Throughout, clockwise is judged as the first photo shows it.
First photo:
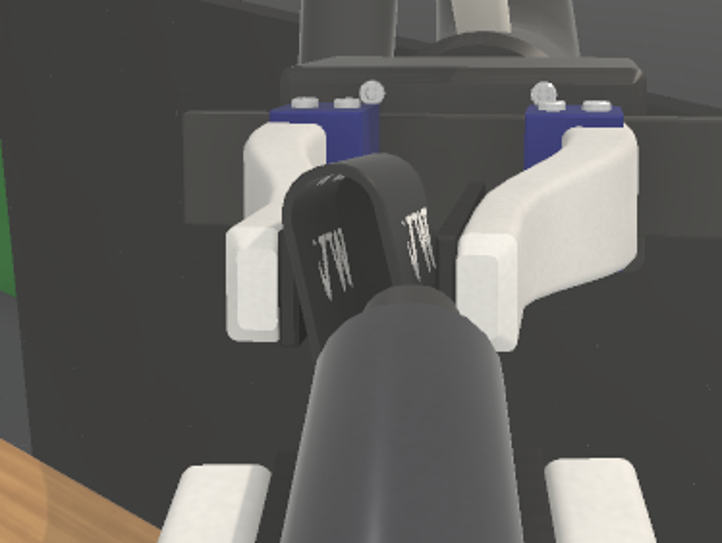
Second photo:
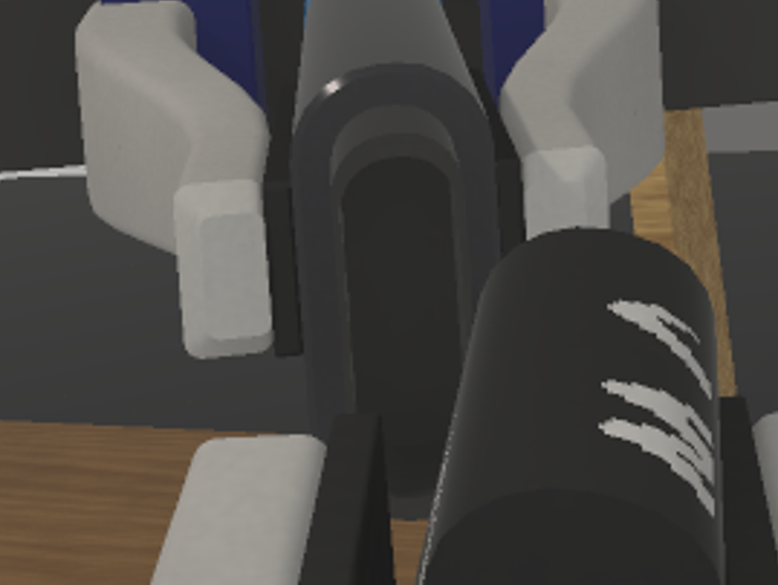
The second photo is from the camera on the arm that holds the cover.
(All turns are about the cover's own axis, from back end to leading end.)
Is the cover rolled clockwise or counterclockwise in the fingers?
counterclockwise
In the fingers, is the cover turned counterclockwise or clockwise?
counterclockwise
